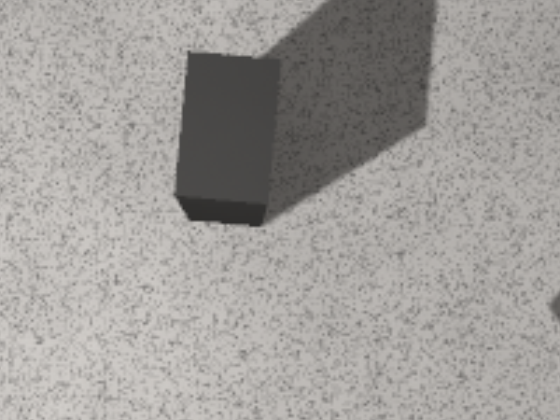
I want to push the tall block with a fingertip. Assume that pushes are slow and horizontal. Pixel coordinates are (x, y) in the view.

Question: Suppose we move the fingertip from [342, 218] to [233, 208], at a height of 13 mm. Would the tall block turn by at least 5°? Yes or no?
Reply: Yes
